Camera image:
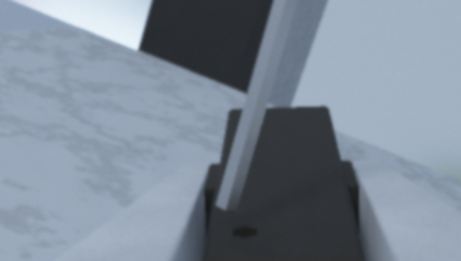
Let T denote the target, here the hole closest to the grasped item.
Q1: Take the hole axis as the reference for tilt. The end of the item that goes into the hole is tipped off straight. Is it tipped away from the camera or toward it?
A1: toward
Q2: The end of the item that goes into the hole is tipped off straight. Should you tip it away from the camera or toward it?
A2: away
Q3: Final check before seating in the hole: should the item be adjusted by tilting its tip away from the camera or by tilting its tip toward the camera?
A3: It should be adjusted by tilting its tip 3° away from the camera.
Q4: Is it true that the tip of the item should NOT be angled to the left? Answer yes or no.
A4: yes
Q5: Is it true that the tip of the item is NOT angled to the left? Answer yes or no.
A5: no
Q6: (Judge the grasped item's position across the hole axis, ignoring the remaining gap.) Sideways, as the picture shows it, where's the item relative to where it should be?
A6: Too far left
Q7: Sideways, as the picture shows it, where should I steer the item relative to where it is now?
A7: Further right
